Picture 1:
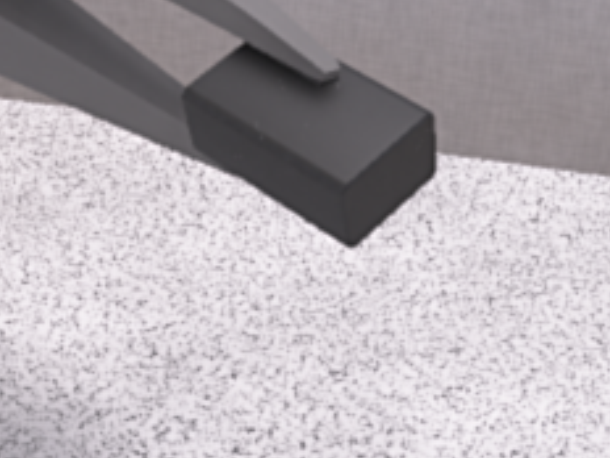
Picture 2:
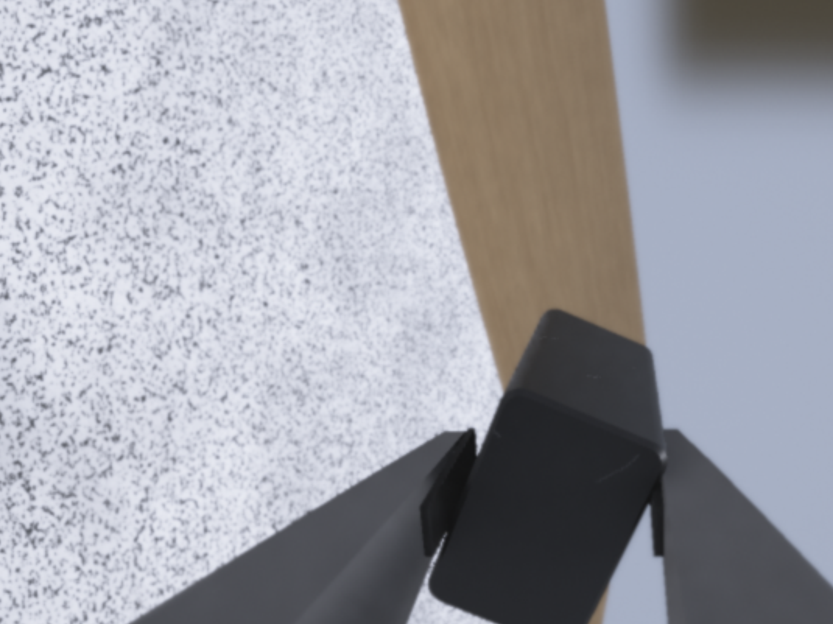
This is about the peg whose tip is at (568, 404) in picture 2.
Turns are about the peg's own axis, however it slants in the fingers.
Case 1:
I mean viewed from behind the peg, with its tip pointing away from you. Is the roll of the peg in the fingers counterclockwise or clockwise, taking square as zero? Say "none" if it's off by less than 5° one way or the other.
Clockwise
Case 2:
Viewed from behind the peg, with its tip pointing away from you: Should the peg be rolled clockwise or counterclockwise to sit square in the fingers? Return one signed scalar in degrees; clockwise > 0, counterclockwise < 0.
-25
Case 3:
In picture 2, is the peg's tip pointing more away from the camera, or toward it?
Away
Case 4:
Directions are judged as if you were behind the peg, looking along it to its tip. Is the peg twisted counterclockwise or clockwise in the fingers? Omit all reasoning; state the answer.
Clockwise
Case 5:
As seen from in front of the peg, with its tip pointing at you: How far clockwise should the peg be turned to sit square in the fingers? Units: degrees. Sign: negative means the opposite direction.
25
